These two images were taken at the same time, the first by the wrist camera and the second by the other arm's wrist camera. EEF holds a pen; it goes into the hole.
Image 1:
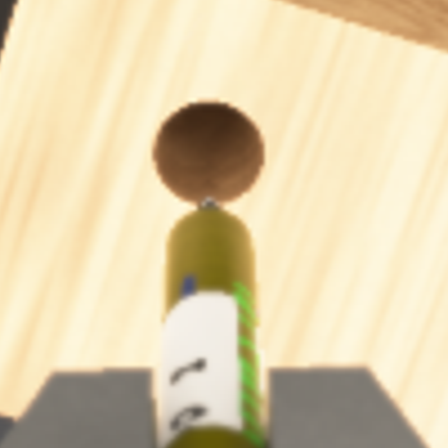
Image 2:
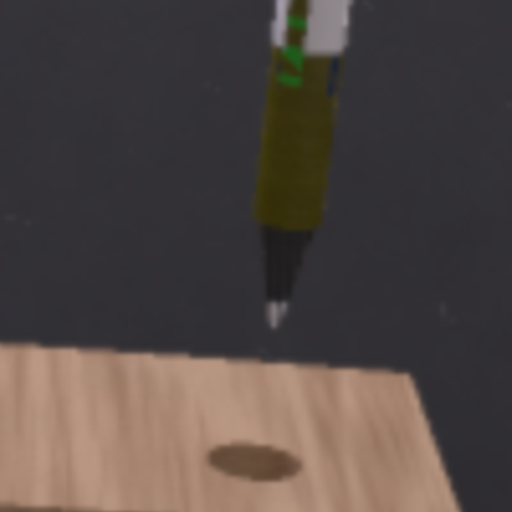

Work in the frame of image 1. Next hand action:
It's lined up and straight, so slide it straight in.
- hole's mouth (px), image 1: (208, 154)
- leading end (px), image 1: (209, 201)
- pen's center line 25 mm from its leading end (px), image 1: (210, 298)
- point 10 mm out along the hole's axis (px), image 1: (209, 186)
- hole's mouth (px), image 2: (254, 461)
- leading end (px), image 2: (274, 326)
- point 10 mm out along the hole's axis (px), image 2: (263, 383)
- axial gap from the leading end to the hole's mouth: 17 mm
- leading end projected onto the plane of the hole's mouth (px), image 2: (258, 465)
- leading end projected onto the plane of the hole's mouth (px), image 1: (208, 142)
